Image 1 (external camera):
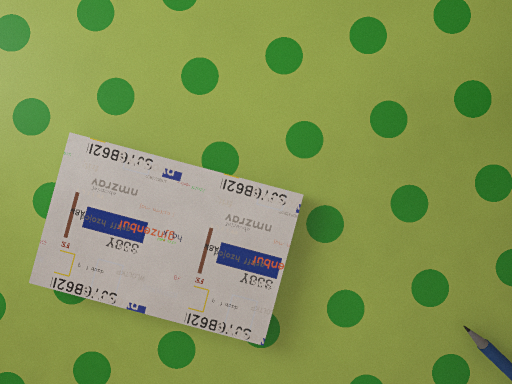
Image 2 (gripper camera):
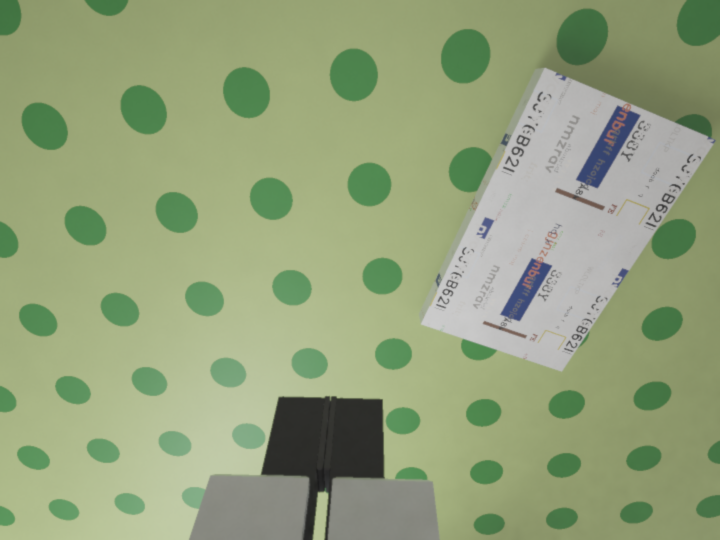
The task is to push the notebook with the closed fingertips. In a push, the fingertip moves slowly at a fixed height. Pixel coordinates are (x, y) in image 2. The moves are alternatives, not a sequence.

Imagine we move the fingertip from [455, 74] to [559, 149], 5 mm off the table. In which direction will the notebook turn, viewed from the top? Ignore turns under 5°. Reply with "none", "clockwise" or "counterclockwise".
clockwise

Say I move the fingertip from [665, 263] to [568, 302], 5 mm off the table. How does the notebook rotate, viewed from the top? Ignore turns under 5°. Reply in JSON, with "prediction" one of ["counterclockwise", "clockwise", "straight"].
{"prediction": "clockwise"}

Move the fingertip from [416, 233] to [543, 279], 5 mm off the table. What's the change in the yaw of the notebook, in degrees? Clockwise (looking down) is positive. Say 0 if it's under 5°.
-35

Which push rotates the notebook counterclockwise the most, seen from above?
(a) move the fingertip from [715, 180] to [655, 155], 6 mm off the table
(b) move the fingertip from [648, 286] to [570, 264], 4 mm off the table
(a)

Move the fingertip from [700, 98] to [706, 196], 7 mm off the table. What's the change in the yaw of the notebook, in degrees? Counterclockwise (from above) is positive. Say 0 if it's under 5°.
-23

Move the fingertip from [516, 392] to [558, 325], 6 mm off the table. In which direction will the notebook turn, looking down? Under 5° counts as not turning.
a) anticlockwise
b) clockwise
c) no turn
a
